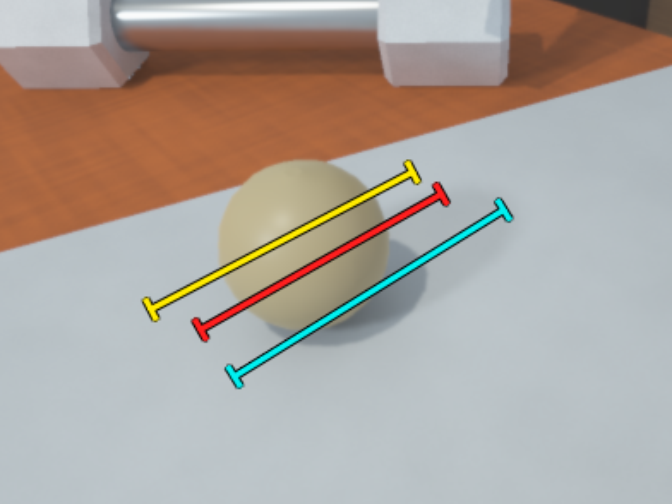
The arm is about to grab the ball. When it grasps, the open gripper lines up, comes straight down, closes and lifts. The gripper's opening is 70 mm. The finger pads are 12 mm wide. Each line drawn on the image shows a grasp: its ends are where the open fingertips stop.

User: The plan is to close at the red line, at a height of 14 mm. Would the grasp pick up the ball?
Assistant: Yes
